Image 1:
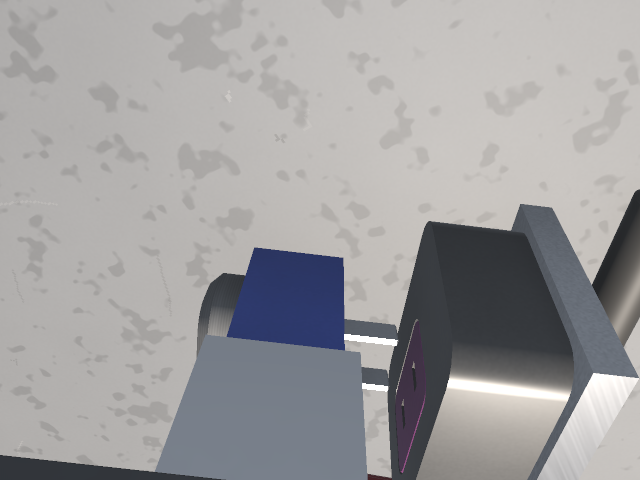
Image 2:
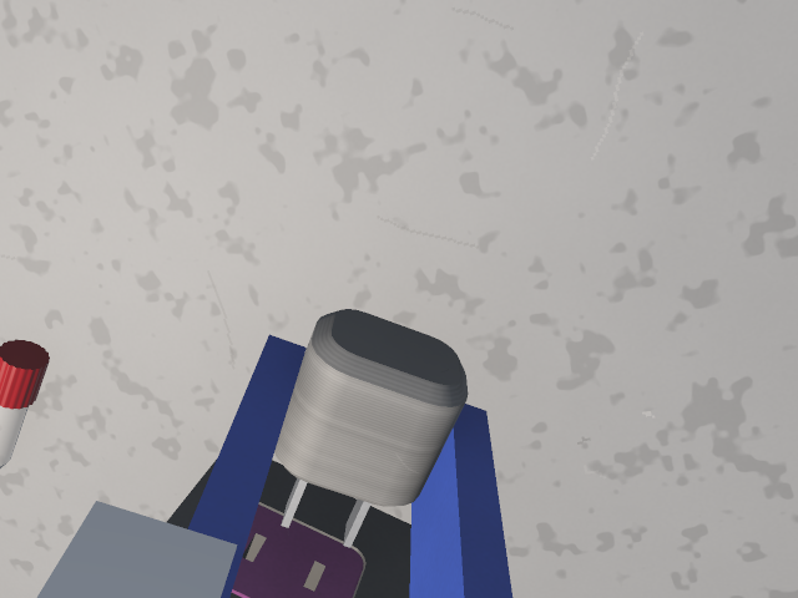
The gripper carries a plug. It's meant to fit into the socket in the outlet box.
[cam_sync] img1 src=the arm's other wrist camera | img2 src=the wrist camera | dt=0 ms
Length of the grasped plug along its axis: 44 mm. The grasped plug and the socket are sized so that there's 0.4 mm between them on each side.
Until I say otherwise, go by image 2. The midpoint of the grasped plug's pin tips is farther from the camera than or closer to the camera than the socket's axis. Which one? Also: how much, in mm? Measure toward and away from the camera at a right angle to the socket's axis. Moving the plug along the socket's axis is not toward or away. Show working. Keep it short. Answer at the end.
Image 2: leading end at (317,527), socket at (284,561)
Image 1: leading end at (392,358), socket at (408,396)
Let g be the gap along the axis, d the offset away from image 2's camera, and s the offset to the right in image 2
s ≈ 3.2 mm
In image 2 it looks 8.2 mm out along the axis: 0.72 g + 0.69 d - 0.01 s = 8.2
In image 1 it looks 4.3 mm out along the axis: 0.98 g + 0.13 d - 0.14 s = 4.3
Solving: g = 3.8 mm, d = 8.0 mm
Answer: Farther, 8.0 mm
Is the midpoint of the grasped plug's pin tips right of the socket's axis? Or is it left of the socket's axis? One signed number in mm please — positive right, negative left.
3.2
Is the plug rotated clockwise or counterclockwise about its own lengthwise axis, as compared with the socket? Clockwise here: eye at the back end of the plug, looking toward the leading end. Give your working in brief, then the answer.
Across its leading end, its midline runs from (283,516) to (351,537)
Matched to the socket, that would run from (285,511) to (350,542)
So it's rolled about 11° counterclockwise
Answer: Counterclockwise
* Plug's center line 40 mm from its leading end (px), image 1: (220,338)
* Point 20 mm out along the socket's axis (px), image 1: (319,385)
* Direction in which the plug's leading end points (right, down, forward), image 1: [0.99, 0.12, 0.02]
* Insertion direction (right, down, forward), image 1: [0.99, 0.12, 0.02]
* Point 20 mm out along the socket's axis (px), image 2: (318,482)
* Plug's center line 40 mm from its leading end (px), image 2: (389,362)
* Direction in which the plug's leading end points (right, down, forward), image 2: [-0.36, 0.85, 0.39]
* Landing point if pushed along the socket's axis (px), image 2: (311,540)
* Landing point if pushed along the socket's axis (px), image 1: (408,360)
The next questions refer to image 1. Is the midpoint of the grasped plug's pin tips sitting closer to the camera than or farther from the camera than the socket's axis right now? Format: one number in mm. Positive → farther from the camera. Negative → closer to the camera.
3.5
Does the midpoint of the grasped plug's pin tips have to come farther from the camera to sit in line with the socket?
No
